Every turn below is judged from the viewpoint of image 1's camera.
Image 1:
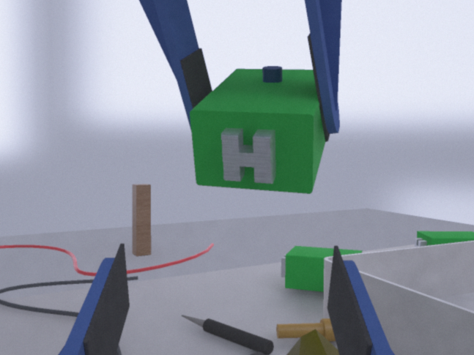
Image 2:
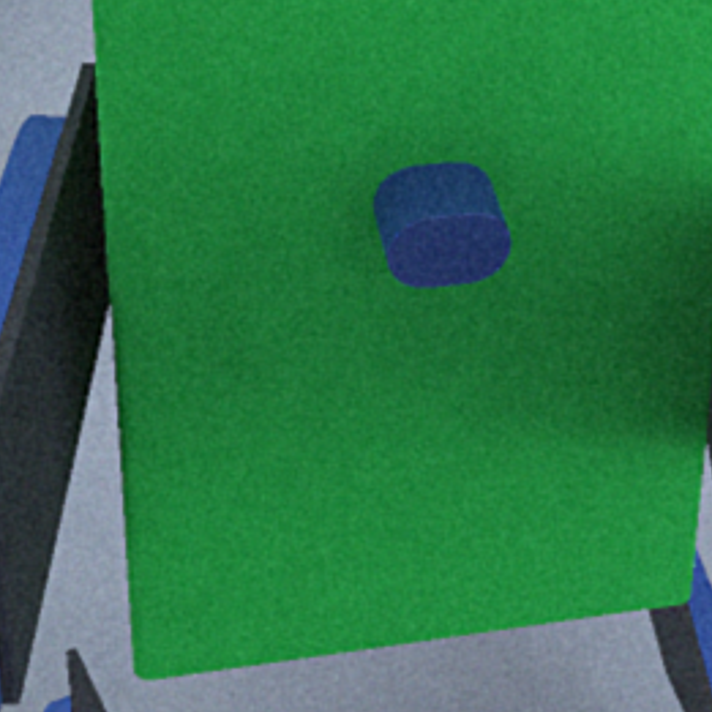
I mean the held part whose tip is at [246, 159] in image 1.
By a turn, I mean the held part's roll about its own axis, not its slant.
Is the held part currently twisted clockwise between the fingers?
Yes
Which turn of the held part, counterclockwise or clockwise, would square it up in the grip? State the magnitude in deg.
10° counterclockwise
